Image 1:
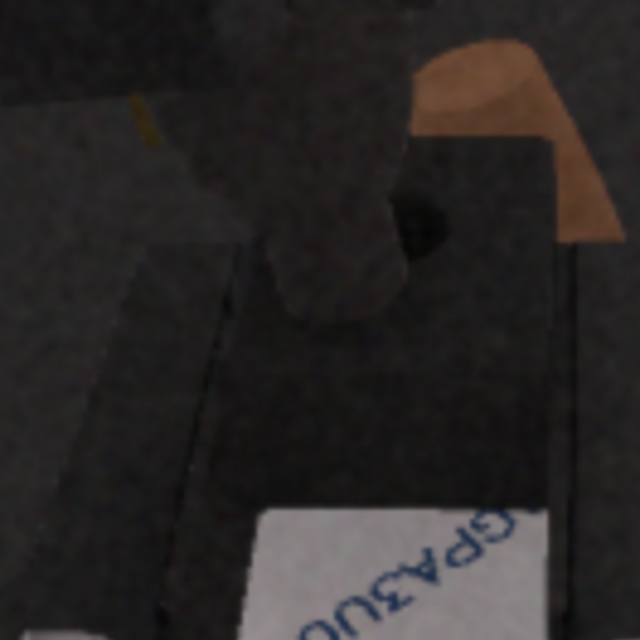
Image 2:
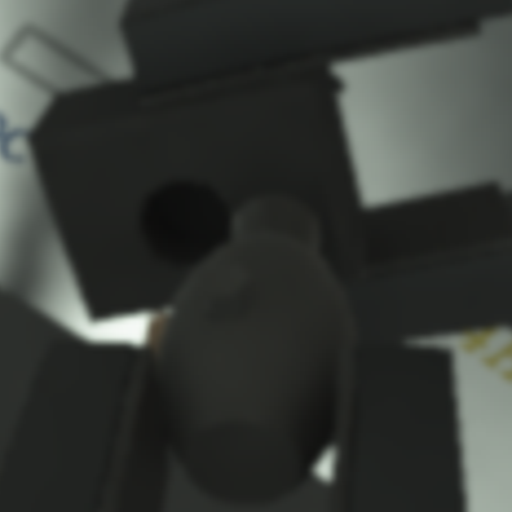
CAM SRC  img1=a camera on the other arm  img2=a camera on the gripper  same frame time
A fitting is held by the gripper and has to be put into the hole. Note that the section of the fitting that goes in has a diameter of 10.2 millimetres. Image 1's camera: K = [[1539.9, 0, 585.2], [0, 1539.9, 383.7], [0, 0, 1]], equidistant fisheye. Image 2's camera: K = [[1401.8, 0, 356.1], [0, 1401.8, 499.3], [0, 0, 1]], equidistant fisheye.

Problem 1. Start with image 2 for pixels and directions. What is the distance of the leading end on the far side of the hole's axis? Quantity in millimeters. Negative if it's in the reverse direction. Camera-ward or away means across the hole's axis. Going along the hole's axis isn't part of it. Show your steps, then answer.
Image 2: leading end at (276, 229), hole at (187, 226)
Image 1: leading end at (346, 288), hole at (383, 225)
Let g be the gap along the axis, d the offset away from image 2's camera, and s the offset to the right in image 2
s ≈ 9.9 mm
In image 2 it looks -3.4 mm out along the axis: 0.48 g + 0.87 d - 0.05 s = -3.4
In image 1 it looks -4.7 mm out along the axis: 0.84 g + 0.35 d - 0.42 s = -4.7
Solving: g = 1.0 mm, d = -3.9 mm
So: -3.9

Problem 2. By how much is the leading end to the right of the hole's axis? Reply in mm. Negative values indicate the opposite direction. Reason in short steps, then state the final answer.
Leading end at (276, 229), hole at (187, 226)
Gap along the axis ≈ 0.9 mm
Pushed straight in, it lands at (277, 225)
Its miss has a component of 85.1 px to the right
Scale that way ≈ 8.56 px/mm
Offset = 85.1 / 8.56 = 9.9 mm
So: 9.9

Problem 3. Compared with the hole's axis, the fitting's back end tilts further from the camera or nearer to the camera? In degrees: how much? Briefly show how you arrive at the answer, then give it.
If it were straight, the fitting would be seen about 28° from end-on
It's seen about 36° from end-on
Its back end leans 36 - 28 = 8° further from the camera, so its leading end points nearer to the camera
So: 8° further

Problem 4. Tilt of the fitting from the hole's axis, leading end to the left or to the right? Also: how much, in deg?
4° left
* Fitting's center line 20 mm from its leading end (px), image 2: (259, 341)
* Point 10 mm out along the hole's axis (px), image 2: (171, 266)
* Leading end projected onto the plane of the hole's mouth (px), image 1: (347, 297)

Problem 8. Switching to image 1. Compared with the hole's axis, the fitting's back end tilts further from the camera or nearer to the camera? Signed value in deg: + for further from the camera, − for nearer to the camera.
2

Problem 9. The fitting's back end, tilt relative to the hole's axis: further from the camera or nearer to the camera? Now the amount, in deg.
2° further

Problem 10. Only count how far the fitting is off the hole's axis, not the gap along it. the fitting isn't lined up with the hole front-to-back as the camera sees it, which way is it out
forward, toward the camera

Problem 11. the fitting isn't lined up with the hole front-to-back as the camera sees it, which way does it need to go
back, away from the camera
